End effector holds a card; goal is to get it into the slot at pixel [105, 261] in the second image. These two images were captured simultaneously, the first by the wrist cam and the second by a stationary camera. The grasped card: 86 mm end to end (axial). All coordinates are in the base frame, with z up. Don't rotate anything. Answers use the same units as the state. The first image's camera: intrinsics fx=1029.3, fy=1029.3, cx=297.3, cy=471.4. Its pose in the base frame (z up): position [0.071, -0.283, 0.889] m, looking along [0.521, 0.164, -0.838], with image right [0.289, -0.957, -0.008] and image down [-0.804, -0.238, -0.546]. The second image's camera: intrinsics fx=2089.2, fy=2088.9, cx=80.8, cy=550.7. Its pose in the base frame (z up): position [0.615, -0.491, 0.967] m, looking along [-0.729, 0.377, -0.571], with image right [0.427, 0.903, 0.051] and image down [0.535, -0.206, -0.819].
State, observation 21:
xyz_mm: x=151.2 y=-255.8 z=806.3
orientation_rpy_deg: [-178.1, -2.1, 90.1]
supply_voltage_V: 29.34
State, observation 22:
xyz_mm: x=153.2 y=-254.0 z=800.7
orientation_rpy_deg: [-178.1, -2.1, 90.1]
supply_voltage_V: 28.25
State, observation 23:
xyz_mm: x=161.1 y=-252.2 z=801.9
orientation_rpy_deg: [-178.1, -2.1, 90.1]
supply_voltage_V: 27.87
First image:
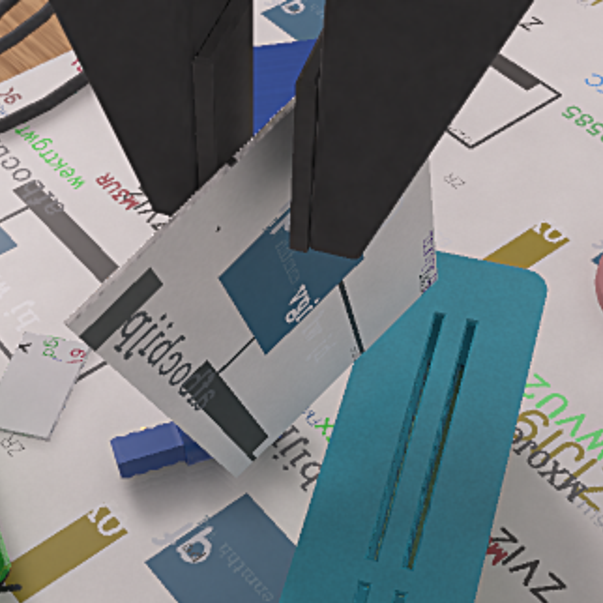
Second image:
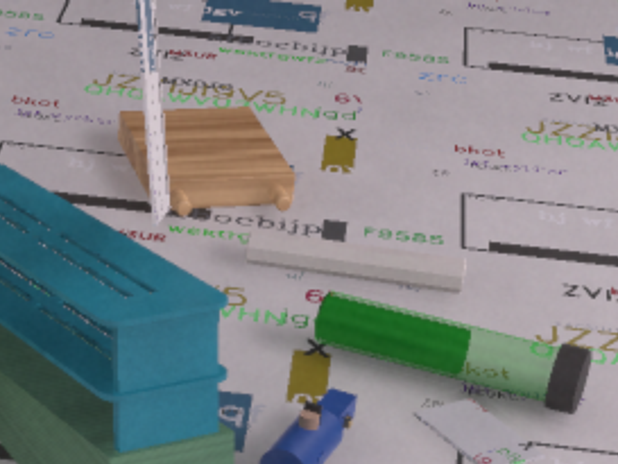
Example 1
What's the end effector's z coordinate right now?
801.9
